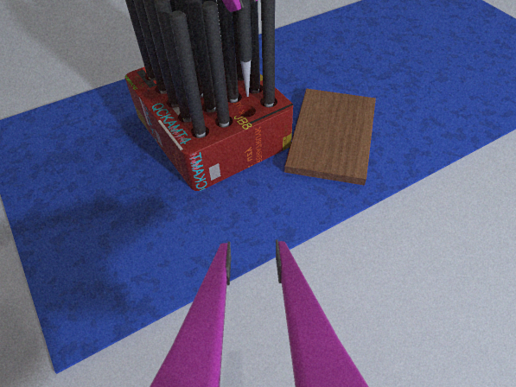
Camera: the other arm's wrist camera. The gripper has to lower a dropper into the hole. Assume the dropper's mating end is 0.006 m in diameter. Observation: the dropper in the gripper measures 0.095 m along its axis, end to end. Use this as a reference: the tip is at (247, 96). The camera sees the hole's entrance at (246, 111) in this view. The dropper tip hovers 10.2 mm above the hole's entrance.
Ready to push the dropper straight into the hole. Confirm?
Yes. It's lined up and straight, so guide it straight in.

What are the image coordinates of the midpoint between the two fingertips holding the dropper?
(244, 6)

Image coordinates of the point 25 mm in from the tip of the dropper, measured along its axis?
(245, 58)

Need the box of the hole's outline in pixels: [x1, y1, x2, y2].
[238, 105, 255, 117]

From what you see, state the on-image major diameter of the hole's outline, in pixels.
18

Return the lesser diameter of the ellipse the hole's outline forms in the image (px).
12

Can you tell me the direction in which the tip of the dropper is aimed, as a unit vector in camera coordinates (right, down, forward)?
[-0.01, 0.57, 0.82]

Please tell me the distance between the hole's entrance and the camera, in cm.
26.6 cm

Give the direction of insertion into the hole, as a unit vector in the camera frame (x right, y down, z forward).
[-0.01, 0.57, 0.82]

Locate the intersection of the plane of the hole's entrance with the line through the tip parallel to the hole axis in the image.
(248, 109)
